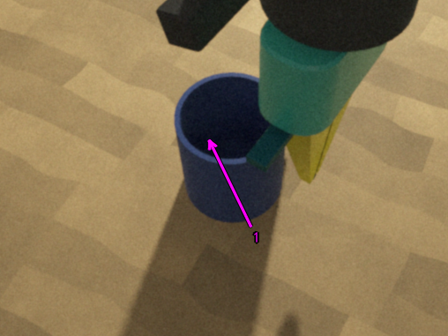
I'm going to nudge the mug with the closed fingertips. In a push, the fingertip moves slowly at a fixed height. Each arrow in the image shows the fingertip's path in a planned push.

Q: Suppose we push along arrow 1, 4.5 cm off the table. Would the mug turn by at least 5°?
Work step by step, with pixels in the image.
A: The push goes from (250, 226) to (209, 141).
In the image, it goes mostly up.
The center of mass is at (238, 148). Projected to the push's height, it's at (238, 139).
The push's line passes left of the center of mass.
Pushing up, left of the center of mass, turns it clockwise.
Answer: Yes.
